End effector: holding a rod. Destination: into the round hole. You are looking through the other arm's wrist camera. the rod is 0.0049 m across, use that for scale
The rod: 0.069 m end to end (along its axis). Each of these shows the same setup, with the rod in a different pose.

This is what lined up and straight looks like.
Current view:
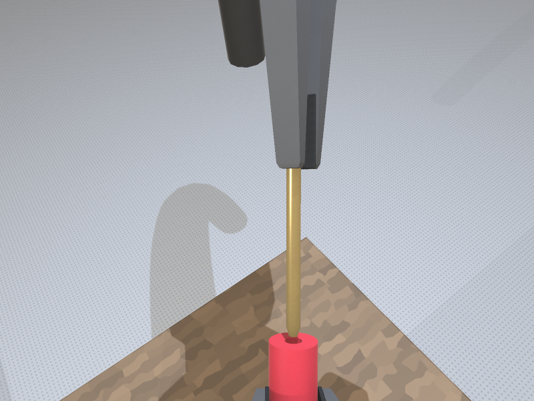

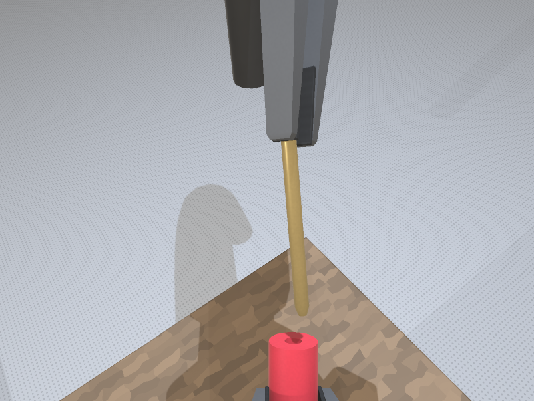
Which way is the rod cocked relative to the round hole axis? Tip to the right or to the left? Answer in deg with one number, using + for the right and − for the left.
5
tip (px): (302, 314)
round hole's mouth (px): (293, 340)
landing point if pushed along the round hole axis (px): (302, 343)
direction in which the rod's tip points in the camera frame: [0.09, 0.99, 0.15]
